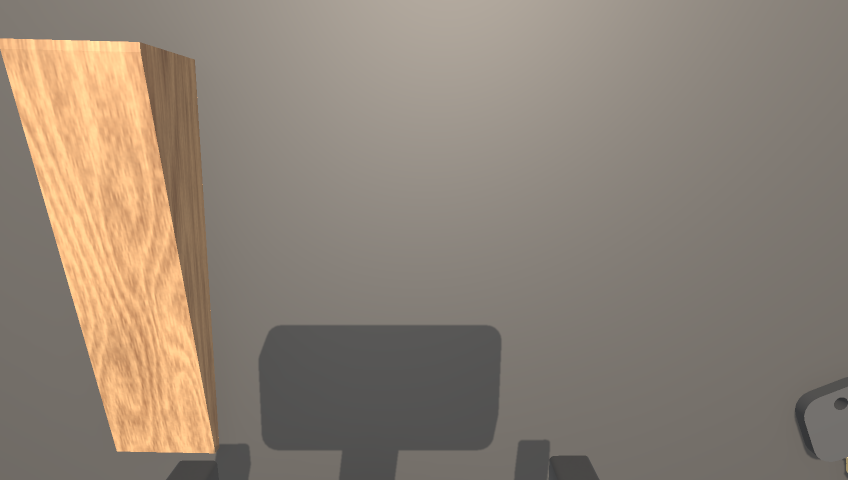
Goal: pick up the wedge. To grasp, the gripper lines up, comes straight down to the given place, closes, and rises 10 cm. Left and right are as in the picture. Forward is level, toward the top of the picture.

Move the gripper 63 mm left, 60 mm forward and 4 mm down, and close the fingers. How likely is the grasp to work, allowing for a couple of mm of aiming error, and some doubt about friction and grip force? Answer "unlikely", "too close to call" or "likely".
unlikely

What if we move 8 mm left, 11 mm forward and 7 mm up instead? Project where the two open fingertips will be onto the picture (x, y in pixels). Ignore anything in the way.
(164, 451) and (519, 446)

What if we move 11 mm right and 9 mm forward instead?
(263, 439) and (597, 435)
